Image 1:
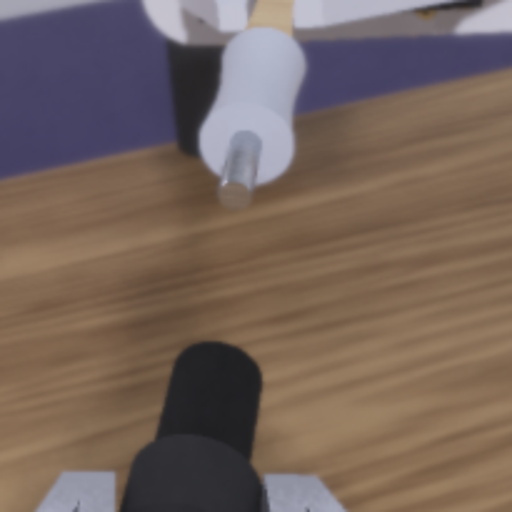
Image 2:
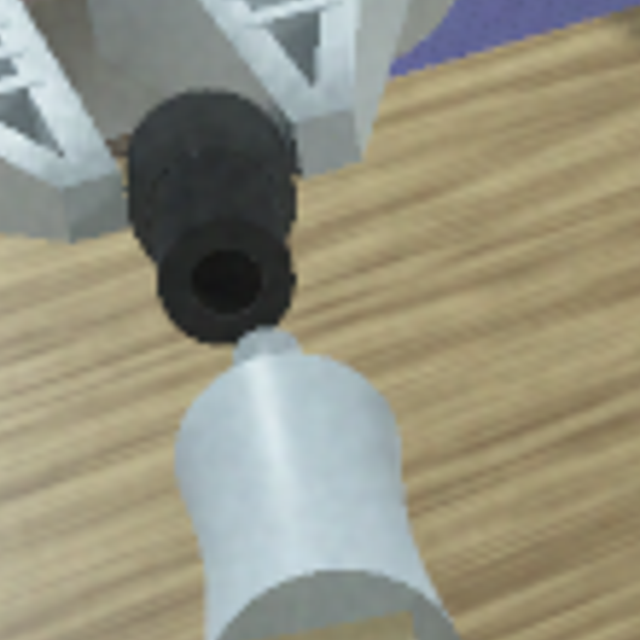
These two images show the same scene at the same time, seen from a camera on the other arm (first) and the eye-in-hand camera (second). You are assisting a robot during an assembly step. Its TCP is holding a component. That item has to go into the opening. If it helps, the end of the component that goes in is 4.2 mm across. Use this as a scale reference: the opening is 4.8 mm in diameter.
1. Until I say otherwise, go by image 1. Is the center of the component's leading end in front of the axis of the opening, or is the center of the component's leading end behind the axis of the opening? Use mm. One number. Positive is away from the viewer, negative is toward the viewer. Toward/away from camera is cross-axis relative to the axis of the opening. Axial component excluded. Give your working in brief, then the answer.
Image 1: tip at (234,196), opening at (217,376)
Image 2: tip at (267,359), opening at (226,283)
Let g be the gap along the axis, d the offset away from image 1's camera, and s the offset to the right in image 1
s ≈ -2.3 mm
In image 1 it looks 21.0 mm out along the axis: 0.67 g - 0.74 d - 0.01 s = 21.0
In image 2 it looks 4.8 mm out along the axis: 0.39 g + 0.91 d + 0.12 s = 4.8
Solving: g = 25.4 mm, d = -5.3 mm
Final answer: -5.3
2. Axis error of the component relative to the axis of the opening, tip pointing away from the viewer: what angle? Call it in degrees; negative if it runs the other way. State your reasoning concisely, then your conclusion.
Tip at (234,196)
50 mm back along its center line: (272,24)
If it were straight, that would be at (274,22)
The difference has a component of 2.0 px away from the viewer
At about 5.82 px/mm, that's 2.0 / 5.82 = 0.3 mm
Its back end leans asin(0.3 / 50) = 0° that way
Final answer: 0
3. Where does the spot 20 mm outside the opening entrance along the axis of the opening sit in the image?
(240,261)
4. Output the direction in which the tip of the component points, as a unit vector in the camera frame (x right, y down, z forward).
[-0.21, 0.47, -0.86]
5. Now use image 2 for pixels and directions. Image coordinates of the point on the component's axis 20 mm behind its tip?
(302,525)
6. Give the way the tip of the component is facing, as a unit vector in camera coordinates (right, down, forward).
[-0.05, -0.32, 0.95]
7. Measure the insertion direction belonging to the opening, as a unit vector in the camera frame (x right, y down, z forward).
[-0.04, -0.31, 0.95]
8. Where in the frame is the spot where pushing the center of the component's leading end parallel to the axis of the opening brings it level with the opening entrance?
(236,202)
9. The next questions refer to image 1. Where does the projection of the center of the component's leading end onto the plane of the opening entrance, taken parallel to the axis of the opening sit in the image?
(203,332)
